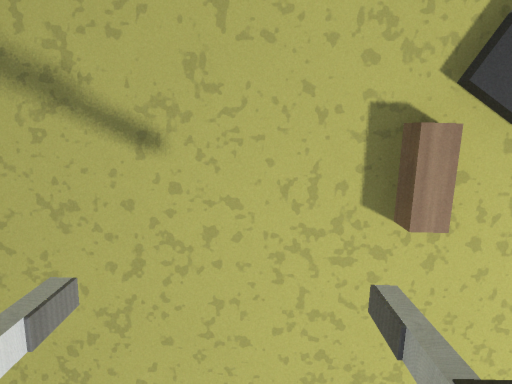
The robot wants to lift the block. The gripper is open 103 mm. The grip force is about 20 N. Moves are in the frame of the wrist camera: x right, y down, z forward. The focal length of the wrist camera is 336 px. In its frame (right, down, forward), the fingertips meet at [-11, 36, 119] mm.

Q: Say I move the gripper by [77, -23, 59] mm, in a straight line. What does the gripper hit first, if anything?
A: Nothing

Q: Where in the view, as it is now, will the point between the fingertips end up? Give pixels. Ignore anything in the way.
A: [379, 218]

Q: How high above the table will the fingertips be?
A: 32 mm

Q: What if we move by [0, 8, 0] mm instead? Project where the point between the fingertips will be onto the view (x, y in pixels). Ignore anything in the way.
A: [224, 317]

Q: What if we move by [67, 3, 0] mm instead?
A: [412, 304]

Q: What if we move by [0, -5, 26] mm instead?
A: [229, 265]

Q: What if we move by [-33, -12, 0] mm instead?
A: [131, 259]
